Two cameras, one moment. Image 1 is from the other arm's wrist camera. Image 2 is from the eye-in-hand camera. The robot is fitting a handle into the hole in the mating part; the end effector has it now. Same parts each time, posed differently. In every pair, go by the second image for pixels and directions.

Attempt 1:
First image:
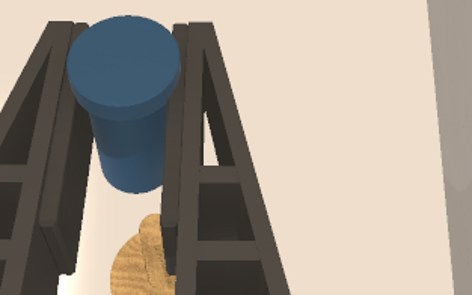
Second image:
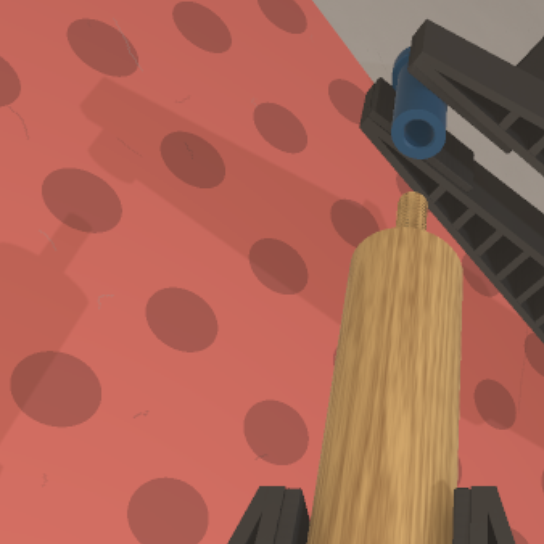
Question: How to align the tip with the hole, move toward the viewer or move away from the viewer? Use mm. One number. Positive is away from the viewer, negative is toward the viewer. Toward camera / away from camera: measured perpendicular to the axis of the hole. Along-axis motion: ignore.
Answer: -1.6
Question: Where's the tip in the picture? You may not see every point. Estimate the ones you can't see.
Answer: [413, 203]
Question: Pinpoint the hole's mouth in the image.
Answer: [418, 134]

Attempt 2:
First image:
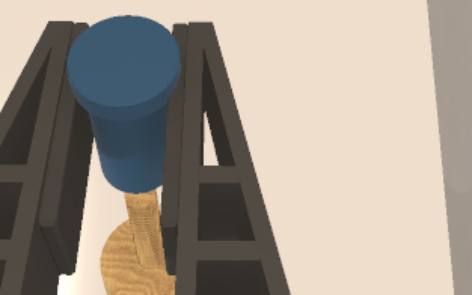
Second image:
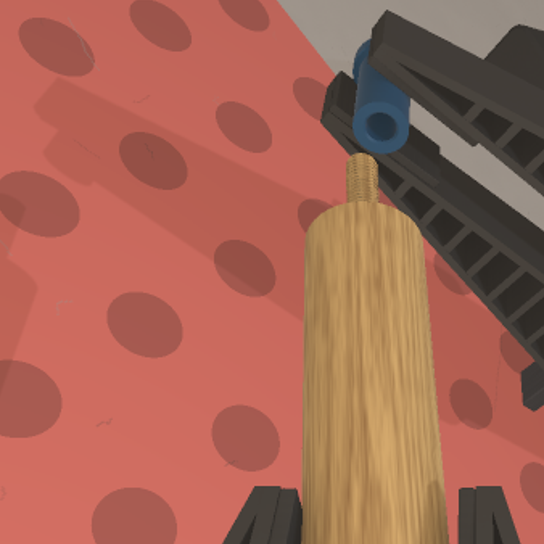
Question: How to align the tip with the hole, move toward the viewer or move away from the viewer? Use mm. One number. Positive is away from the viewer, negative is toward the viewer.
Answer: +3.8
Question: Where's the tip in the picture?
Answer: [361, 165]
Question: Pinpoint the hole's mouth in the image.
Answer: [380, 128]

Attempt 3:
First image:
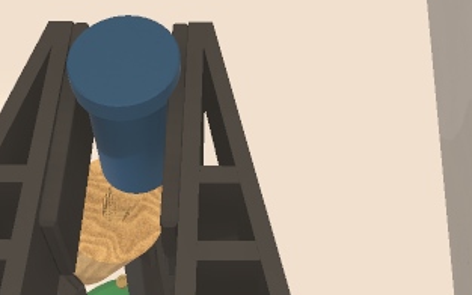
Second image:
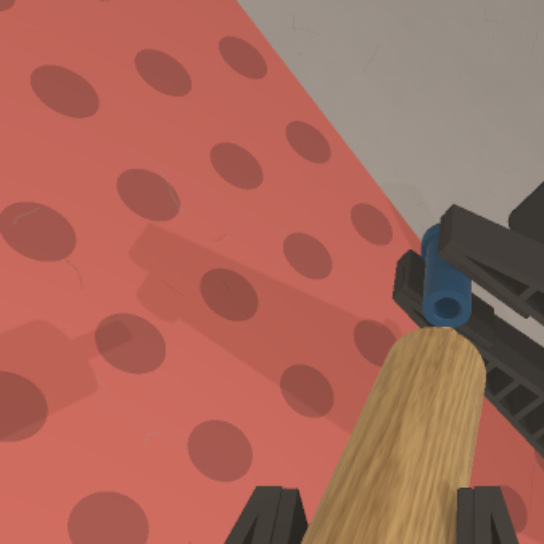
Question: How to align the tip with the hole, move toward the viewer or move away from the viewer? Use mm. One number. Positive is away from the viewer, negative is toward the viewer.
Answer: +4.0
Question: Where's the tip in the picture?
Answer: [446, 338]
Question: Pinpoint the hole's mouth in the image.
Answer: [446, 309]
